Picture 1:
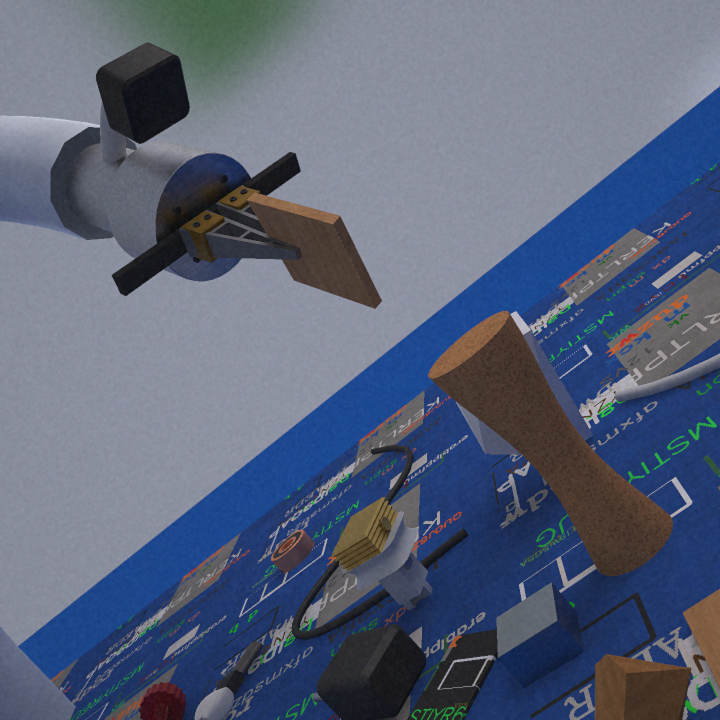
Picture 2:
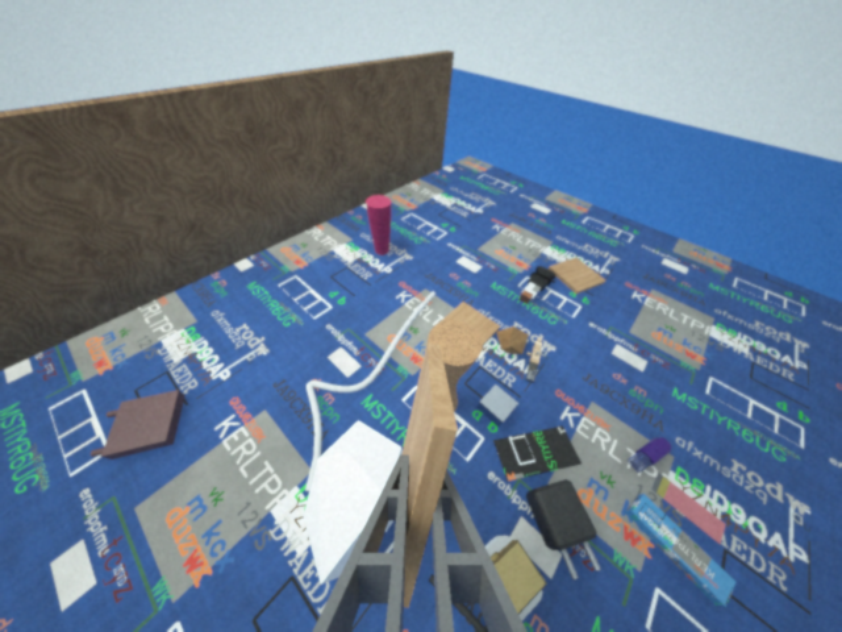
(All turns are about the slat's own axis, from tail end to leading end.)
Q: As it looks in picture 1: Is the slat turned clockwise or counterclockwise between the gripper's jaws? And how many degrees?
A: 12 deg counterclockwise
